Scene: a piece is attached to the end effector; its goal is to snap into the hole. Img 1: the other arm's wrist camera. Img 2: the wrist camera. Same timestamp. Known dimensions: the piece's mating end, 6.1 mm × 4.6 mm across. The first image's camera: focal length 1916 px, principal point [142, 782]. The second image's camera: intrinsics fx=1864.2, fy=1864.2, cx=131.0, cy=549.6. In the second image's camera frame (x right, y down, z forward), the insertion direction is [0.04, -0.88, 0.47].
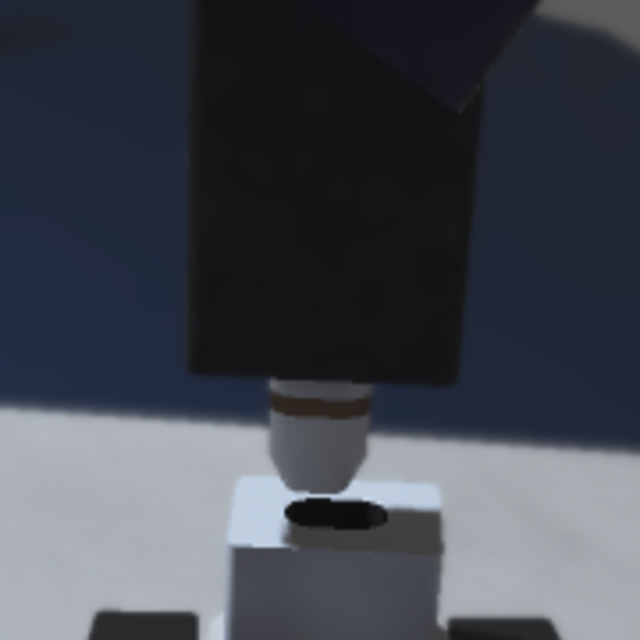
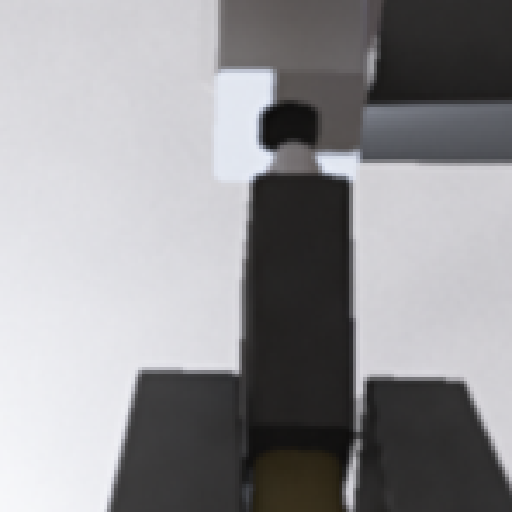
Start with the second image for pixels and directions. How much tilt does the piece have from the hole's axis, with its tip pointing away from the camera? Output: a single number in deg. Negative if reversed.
0

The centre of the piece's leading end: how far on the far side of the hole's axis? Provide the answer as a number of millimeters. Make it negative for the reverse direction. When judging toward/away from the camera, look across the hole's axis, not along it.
1.4

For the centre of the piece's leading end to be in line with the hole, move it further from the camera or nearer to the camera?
Nearer

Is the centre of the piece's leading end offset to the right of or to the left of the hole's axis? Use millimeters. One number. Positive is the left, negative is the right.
-0.4
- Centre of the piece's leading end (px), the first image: [316, 484]
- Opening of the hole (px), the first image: [336, 513]
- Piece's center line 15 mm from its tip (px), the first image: [328, 243]
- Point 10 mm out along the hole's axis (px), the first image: [345, 359]
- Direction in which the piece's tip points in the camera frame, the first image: [0.00, 0.86, 0.51]
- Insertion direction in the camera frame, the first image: [0.00, 0.86, 0.50]
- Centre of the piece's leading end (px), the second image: [293, 160]
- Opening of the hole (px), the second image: [288, 128]
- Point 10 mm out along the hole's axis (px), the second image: [288, 229]
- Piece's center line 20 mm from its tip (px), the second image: [294, 369]
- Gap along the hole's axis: 2.1 mm
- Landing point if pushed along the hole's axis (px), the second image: [293, 140]
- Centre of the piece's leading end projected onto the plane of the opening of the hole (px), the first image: [314, 515]
